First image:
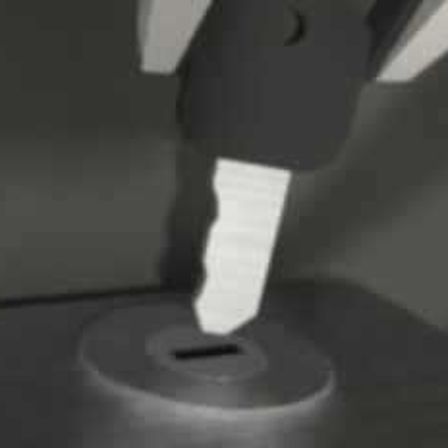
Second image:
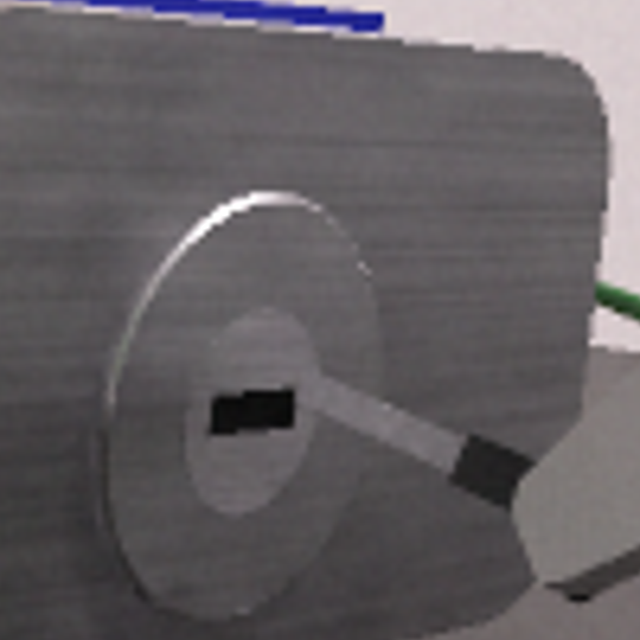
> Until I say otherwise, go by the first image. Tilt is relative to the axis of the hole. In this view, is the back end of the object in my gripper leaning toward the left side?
No
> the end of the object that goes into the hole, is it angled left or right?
left
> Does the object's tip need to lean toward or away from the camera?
It needs to lean away from the camera.
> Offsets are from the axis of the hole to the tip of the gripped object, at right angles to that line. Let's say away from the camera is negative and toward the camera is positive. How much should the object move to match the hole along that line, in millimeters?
-2.6 mm
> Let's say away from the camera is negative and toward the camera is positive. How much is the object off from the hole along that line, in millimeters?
+2.6 mm
